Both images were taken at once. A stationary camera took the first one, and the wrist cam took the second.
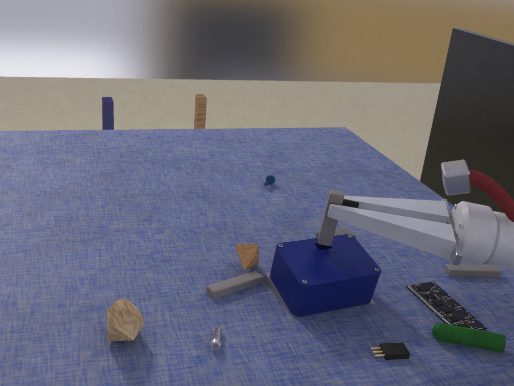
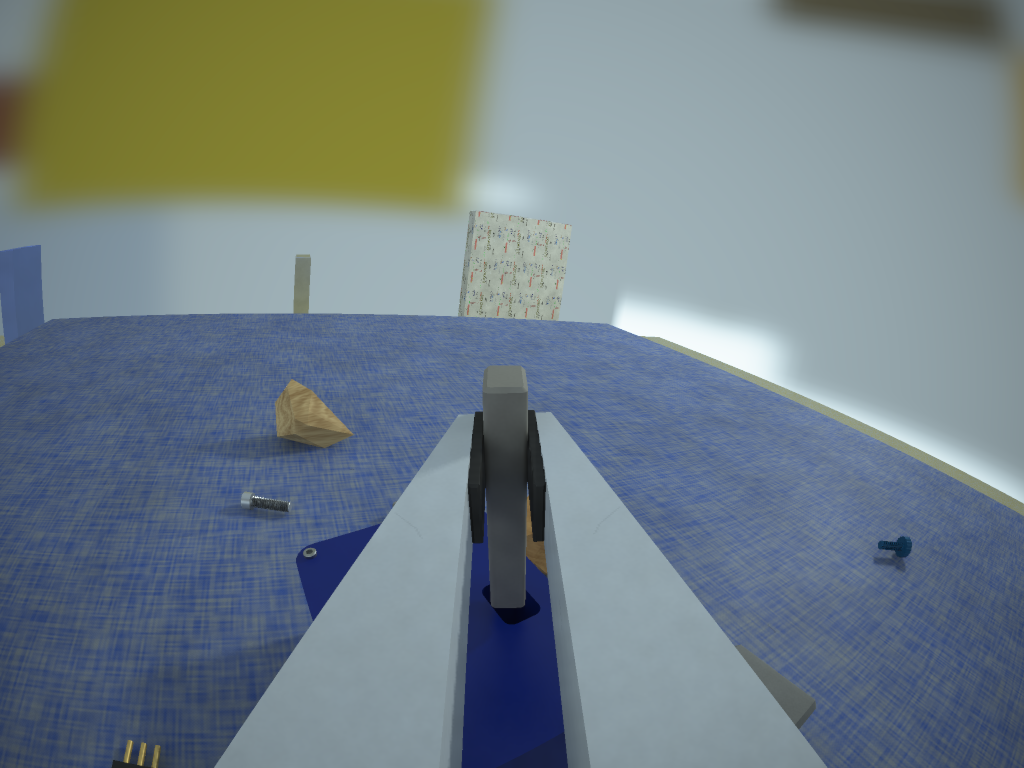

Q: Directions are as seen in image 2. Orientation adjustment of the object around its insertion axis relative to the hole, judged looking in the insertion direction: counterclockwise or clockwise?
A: counterclockwise
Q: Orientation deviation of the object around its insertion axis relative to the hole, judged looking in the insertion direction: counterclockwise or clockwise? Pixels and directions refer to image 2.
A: clockwise
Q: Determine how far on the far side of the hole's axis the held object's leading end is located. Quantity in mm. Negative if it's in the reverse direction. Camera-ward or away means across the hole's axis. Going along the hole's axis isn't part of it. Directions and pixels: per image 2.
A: 0
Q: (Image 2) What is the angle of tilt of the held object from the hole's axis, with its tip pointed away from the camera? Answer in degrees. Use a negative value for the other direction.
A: -1
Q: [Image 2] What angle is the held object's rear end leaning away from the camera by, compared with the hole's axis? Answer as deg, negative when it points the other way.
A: 1
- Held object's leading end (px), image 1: [324, 243]
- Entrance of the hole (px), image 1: [323, 245]
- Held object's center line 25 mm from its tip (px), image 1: [329, 223]
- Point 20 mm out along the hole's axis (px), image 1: [327, 230]
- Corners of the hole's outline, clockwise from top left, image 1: [314, 243], [328, 241], [333, 248], [319, 250]
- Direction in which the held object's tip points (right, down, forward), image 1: [-0.14, 0.84, 0.52]
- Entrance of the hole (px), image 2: [510, 599]
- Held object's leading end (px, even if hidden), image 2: [507, 590]
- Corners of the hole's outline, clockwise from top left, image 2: [478, 589], [512, 574], [544, 610], [508, 627]
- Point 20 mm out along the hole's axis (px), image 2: [509, 550]
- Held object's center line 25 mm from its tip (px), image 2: [506, 522]
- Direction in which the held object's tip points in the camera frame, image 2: [0.01, 0.93, 0.37]
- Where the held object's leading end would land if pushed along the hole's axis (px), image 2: [507, 600]
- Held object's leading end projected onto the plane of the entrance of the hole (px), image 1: [323, 246]
